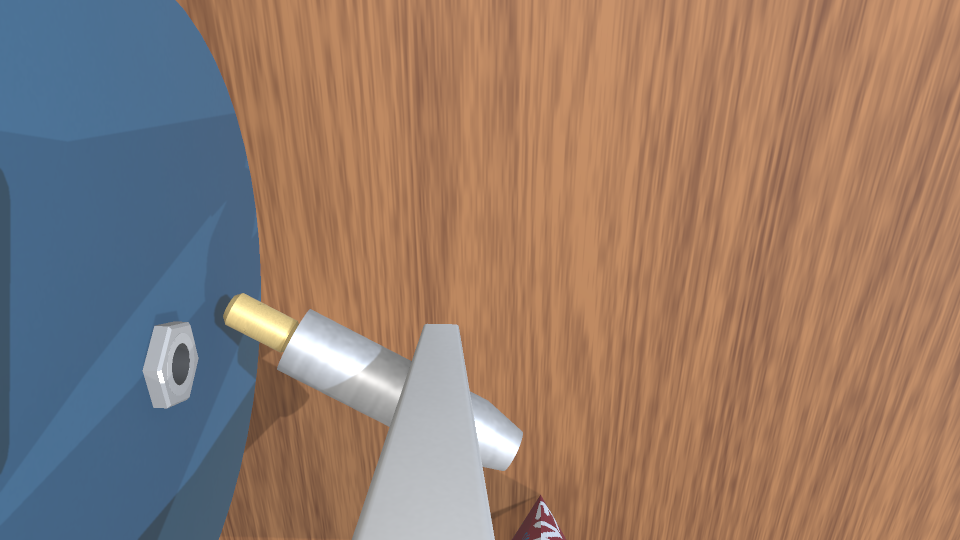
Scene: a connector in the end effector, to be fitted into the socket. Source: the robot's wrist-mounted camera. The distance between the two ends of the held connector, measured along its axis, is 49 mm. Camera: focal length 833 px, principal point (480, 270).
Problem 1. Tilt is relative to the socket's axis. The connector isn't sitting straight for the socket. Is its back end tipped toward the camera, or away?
Away

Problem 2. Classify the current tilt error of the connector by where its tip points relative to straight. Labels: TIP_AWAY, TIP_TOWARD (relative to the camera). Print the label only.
TIP_TOWARD

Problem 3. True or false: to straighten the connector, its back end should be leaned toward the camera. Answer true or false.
true

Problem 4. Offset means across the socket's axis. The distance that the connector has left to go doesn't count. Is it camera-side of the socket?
No.

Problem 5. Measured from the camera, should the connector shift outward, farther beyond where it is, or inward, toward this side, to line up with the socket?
Inward

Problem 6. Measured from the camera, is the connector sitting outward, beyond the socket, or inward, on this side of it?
Outward

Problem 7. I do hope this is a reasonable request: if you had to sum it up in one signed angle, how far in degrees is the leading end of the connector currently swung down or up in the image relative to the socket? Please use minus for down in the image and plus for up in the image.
+25.4°

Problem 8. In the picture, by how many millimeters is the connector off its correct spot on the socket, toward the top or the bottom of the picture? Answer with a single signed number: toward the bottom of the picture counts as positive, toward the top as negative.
-8.5 mm

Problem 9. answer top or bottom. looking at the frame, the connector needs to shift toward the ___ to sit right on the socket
bottom

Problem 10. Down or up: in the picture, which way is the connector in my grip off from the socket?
up
